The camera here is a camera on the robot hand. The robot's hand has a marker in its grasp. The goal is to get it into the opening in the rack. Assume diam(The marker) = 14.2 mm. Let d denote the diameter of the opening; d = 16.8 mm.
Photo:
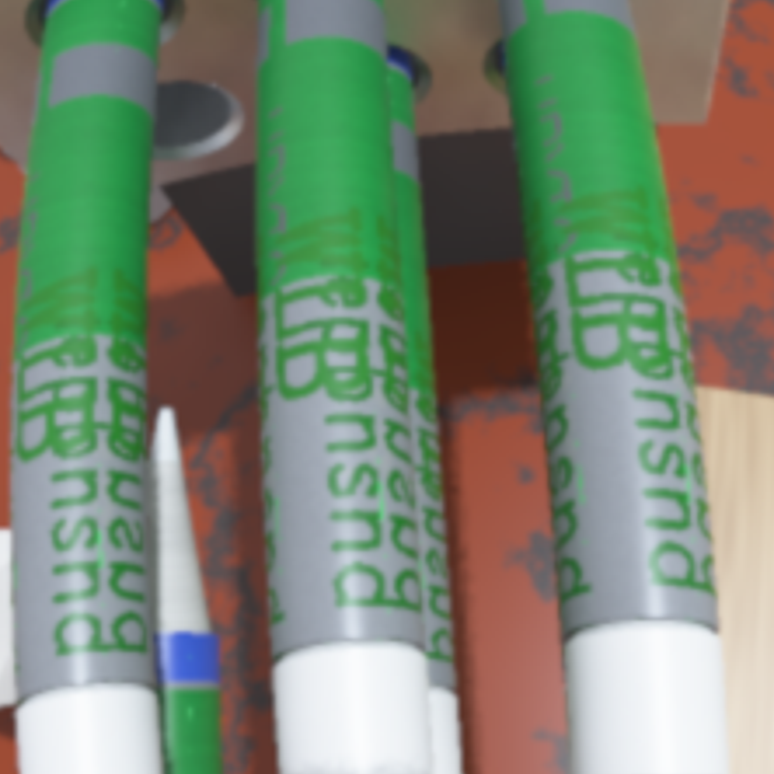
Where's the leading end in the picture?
(166, 410)
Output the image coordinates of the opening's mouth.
(173, 122)
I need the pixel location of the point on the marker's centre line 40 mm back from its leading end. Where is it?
(165, 703)
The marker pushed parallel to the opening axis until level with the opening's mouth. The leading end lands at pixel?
(171, 119)
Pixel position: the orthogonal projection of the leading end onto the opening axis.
(168, 412)
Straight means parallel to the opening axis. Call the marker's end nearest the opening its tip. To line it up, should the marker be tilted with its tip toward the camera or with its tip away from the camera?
Tilt it 5° with its tip away from the camera.
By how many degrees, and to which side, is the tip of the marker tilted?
2° to the right
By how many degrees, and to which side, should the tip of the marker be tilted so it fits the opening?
2° to the left
